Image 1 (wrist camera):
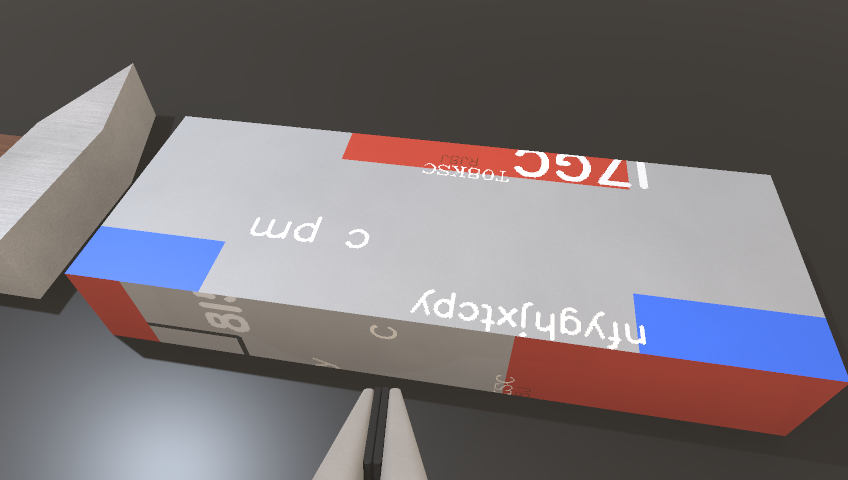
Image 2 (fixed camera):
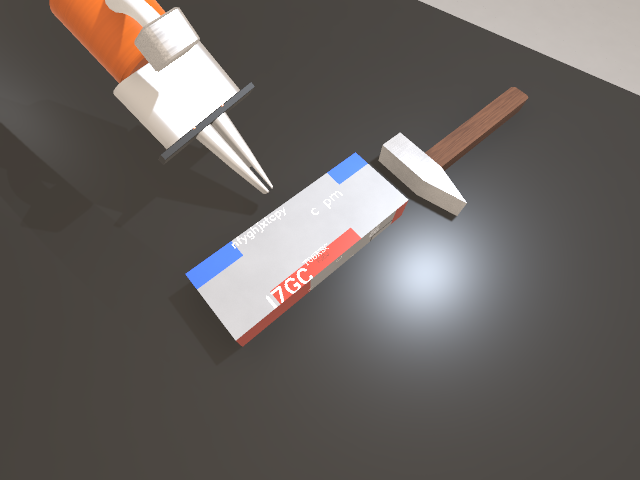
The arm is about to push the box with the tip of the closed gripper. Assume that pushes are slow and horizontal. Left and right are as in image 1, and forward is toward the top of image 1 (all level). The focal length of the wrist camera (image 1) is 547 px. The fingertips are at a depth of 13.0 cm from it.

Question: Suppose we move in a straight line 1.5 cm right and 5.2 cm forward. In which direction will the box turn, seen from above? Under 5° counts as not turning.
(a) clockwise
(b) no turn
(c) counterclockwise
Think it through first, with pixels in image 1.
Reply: The push goes from [382, 409] to [440, 244].
In image 1, it goes mostly up.
The center of mass is at [444, 254]. Projected to the push's height, it's at [445, 229].
The push's line passes through the center of mass.
Pushing up, through the center of mass, slides it with almost no turn.
Answer: b

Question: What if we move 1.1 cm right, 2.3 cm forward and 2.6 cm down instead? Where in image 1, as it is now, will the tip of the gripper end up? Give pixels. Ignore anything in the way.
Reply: [429, 376]

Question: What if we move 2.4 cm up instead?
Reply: [376, 359]

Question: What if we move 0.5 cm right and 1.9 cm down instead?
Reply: [404, 440]

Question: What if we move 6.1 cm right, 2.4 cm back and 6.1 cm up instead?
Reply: [835, 376]
